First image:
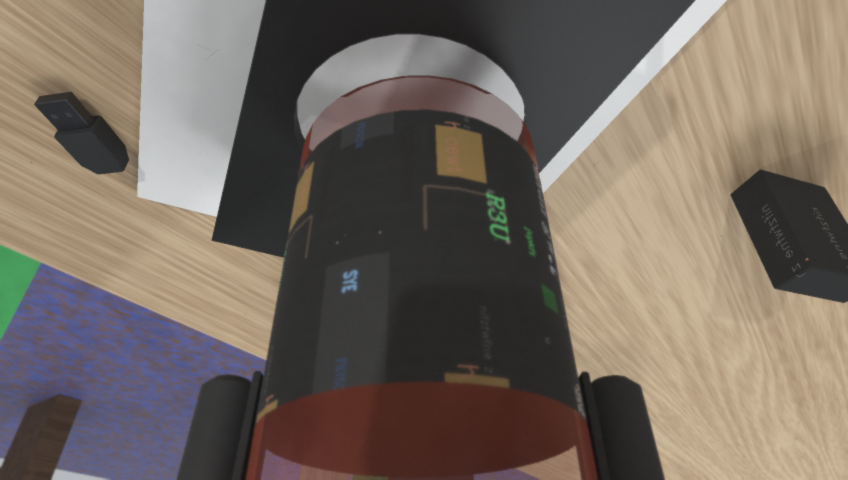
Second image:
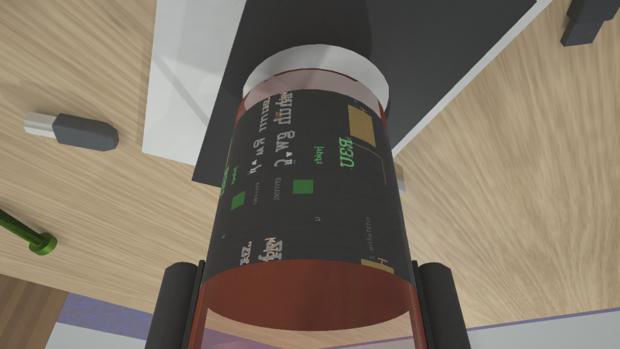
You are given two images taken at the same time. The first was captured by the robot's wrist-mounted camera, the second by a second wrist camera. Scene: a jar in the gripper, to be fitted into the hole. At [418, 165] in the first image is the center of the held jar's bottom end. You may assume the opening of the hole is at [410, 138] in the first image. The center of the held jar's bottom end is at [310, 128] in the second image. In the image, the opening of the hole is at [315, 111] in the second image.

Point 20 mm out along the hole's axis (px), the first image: [410, 193]
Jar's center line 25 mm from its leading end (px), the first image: [419, 243]
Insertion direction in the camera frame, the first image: [0.00, -0.80, 0.60]
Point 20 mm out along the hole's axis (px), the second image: [316, 146]
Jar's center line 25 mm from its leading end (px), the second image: [310, 176]
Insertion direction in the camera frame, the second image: [0.00, -0.80, 0.61]
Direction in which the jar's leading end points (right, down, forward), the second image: [0.01, -0.79, 0.62]
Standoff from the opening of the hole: 10.2 mm
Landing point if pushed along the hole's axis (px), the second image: [310, 111]
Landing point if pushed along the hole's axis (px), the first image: [418, 139]
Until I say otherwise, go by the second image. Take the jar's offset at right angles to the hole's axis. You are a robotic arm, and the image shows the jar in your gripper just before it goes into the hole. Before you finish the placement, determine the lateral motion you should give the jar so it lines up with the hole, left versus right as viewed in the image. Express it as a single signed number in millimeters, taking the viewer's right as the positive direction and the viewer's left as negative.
+2.2 mm
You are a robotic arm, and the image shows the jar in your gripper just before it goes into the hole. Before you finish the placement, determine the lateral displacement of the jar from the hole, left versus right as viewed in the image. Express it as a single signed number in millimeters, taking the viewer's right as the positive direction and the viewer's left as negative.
-2.2 mm
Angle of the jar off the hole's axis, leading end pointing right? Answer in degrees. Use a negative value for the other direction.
1
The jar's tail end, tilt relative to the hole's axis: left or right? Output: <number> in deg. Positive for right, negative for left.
-1
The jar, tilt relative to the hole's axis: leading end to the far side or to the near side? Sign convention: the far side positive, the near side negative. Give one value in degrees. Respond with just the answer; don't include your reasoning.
1
